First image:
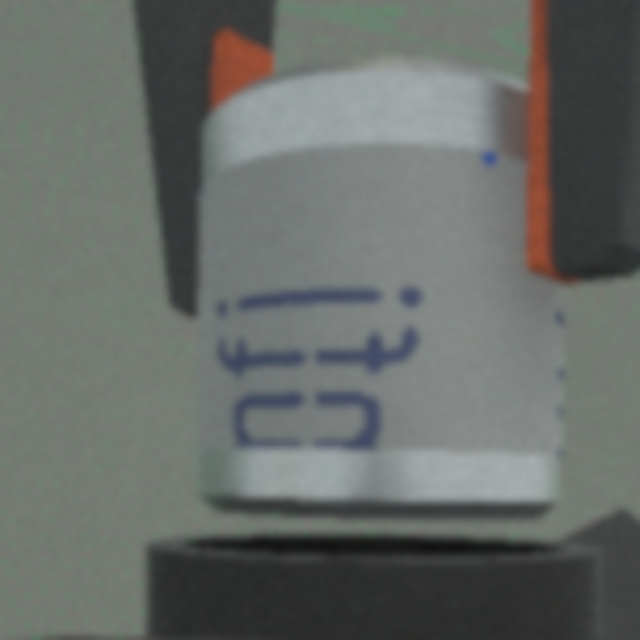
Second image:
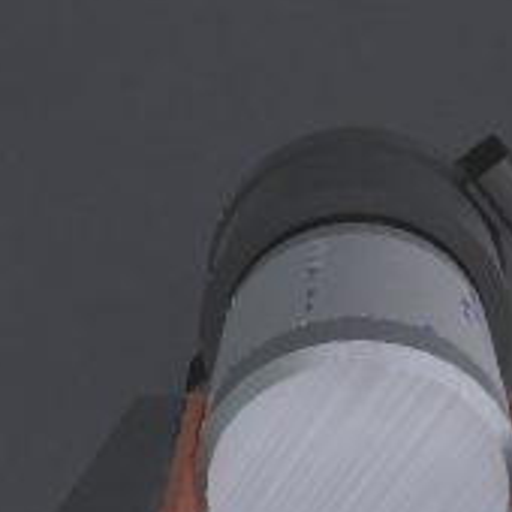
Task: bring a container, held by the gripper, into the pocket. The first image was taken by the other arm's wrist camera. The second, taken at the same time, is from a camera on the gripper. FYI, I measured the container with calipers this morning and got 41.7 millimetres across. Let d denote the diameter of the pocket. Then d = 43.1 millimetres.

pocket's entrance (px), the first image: [370, 544]
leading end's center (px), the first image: [375, 513]
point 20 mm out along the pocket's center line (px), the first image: [372, 371]
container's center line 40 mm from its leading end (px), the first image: [381, 169]
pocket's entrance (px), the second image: [356, 338]
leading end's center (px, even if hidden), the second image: [355, 342]
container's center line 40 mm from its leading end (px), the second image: [357, 476]
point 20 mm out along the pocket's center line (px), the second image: [355, 396]
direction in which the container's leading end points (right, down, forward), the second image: [0.00, -0.45, 0.89]
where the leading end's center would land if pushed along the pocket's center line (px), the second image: [355, 332]
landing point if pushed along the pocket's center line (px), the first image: [375, 543]
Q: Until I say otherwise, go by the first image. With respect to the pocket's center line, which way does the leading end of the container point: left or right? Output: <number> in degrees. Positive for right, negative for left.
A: -1
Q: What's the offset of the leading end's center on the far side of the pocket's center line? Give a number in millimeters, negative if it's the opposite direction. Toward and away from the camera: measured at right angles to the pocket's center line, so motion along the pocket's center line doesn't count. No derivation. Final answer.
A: 1
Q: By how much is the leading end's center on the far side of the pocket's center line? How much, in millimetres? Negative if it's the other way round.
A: 1
